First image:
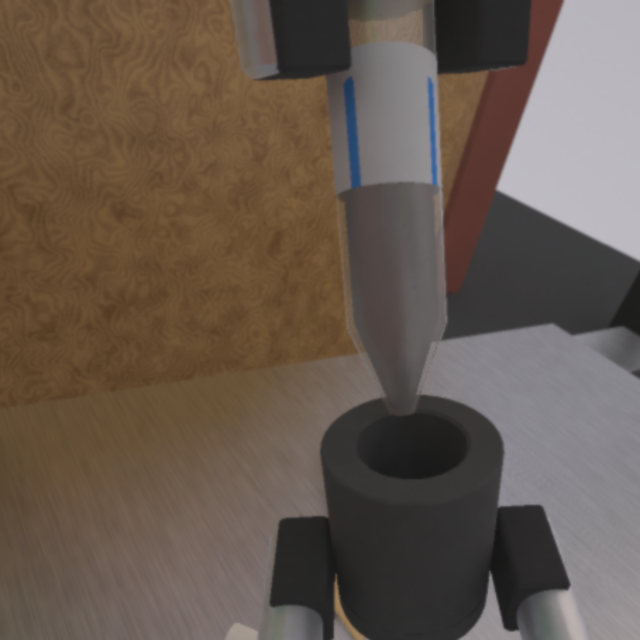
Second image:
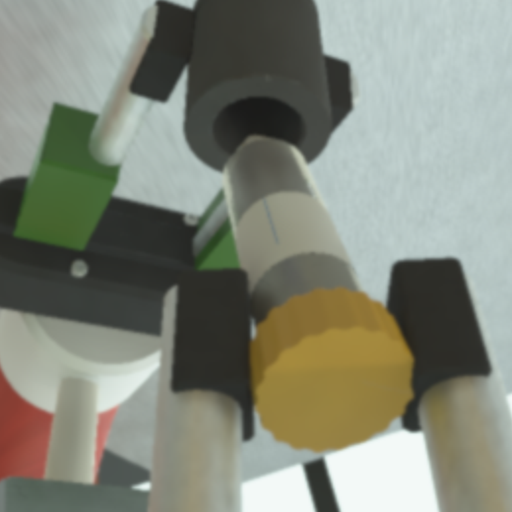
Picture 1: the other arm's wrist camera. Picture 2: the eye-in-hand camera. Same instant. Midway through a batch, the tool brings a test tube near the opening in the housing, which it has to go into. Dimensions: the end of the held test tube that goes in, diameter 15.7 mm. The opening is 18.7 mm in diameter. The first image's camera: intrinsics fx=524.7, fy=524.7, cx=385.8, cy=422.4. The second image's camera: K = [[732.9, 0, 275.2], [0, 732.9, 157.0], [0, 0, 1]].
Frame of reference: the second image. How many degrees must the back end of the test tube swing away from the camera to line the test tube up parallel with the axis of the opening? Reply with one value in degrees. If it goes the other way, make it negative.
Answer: 20

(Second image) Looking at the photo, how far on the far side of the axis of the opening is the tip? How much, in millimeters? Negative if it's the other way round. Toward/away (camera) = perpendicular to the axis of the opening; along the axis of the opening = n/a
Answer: -1.5

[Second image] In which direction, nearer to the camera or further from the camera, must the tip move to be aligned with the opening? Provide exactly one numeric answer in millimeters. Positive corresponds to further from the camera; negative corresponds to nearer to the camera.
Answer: 1.5

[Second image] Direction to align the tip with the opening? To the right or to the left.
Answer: Right
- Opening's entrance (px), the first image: (411, 440)
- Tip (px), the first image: (402, 413)
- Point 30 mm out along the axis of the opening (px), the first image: (410, 261)
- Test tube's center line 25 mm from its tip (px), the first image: (392, 253)
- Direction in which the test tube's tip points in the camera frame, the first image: [0.07, 0.97, 0.23]
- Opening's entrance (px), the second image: (258, 132)
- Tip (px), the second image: (254, 144)
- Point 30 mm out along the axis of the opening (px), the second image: (261, 251)
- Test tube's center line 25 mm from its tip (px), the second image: (275, 208)
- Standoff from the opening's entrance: 4.9 mm
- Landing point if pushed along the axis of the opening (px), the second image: (253, 126)
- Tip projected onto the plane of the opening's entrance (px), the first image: (402, 437)
